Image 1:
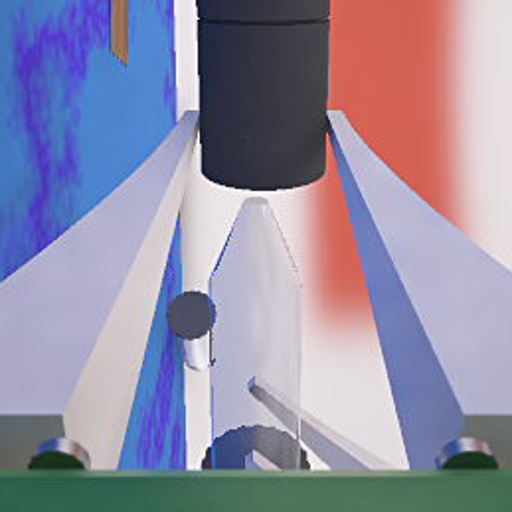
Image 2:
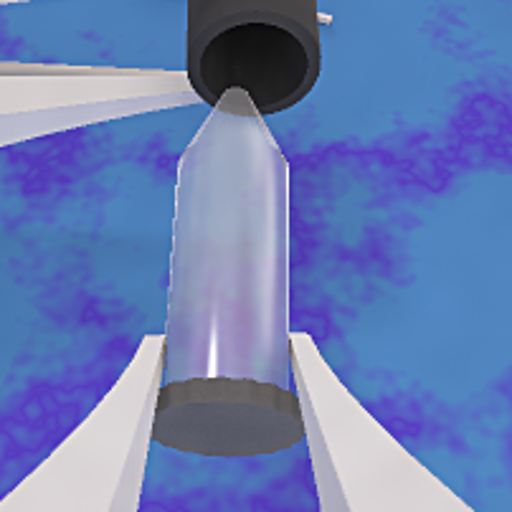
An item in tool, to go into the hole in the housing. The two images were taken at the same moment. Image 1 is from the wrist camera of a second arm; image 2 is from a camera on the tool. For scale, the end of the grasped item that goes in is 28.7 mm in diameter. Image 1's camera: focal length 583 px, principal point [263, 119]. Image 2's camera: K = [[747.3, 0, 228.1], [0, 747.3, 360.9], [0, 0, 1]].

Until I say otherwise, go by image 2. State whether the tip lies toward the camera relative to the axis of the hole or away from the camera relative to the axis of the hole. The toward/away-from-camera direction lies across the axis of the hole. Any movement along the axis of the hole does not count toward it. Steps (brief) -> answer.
Image 2: tip at [235, 97], hole at [253, 67]
Image 1: tip at [255, 200], hole at [263, 167]
Let g be the gap along the axis, d the offset away from image 2's camera, and s the offset to the right in image 2
s ≈ -5.1 mm
In image 2 it looks 7.2 mm out along the axis: 0.69 g + 0.73 d + 0.01 s = 7.2
In image 1 it looks 9.7 mm out along the axis: 0.94 g - 0.01 d - 0.33 s = 9.7
Solving: g = 8.5 mm, d = 1.9 mm
So: Away
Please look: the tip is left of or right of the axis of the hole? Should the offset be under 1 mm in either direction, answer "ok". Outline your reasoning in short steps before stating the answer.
Tip at [235, 97], hole at [253, 67]
Gap along the axis ≈ 8.5 mm
Pushed straight in, it lands at [235, 74]
Its miss has a component of 18.4 px left
Scale that way ≈ 3.61 px/mm
Offset = 18.4 / 3.61 = 5.1 mm
So: Left
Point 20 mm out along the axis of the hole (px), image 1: [263, 229]
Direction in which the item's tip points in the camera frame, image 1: [0.00, -0.98, -0.21]
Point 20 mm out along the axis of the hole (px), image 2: [255, 123]
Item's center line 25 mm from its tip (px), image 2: [233, 170]
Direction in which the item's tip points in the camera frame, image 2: [0.03, -0.91, 0.42]
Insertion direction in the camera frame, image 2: [-0.01, -0.90, 0.43]
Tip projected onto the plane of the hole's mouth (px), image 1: [255, 173]
